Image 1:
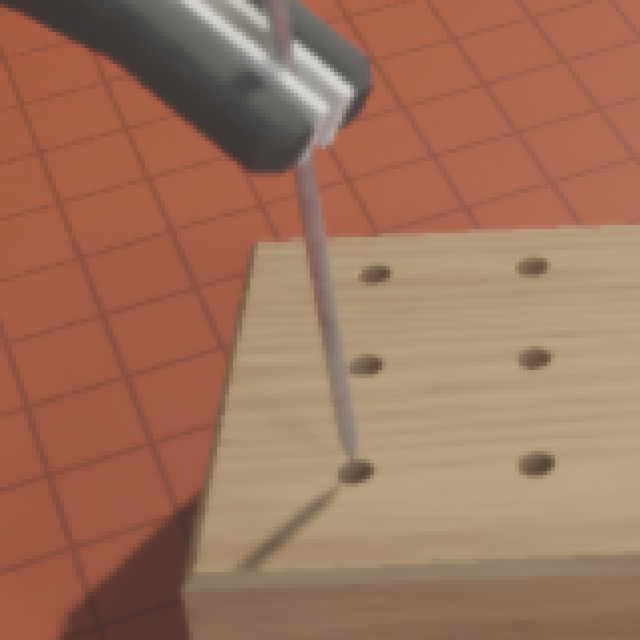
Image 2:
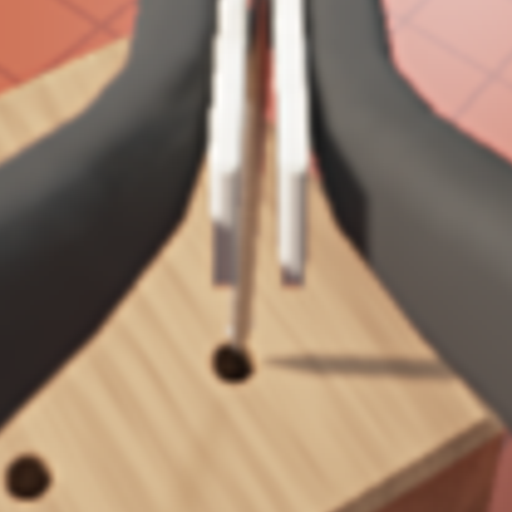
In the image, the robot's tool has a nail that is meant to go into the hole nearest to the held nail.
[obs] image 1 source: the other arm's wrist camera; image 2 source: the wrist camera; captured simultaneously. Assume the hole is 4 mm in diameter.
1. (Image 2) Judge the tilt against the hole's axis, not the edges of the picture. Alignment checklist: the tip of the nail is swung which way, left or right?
left

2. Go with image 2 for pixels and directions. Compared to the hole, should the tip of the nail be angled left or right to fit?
Right.

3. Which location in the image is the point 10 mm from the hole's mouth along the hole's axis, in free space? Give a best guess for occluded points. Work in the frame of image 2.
(234, 298)

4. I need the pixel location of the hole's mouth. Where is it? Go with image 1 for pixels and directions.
(354, 471)

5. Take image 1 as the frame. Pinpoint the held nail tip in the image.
(352, 462)

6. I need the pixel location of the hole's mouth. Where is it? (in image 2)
(235, 362)

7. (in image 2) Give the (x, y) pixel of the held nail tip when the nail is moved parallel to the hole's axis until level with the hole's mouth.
(238, 360)

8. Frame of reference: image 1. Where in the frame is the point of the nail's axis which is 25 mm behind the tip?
(319, 268)

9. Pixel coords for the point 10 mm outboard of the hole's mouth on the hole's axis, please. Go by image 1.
(344, 396)

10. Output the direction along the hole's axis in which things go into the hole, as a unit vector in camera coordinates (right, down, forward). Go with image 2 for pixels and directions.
[-0.03, 0.74, 0.68]

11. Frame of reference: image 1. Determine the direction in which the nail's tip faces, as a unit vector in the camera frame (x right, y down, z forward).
[0.07, 0.76, 0.64]

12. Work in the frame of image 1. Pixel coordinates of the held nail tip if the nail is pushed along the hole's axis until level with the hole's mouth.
(354, 473)

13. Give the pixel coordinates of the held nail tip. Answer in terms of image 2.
(238, 351)

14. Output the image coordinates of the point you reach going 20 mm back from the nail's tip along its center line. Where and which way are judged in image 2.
(247, 216)

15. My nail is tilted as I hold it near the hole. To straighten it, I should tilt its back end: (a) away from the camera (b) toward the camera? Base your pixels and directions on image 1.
a

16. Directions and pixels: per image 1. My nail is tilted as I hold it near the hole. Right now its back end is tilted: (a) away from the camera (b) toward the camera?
b

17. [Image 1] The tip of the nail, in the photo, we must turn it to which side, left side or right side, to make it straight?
left

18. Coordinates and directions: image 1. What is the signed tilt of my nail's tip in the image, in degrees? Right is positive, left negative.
2°
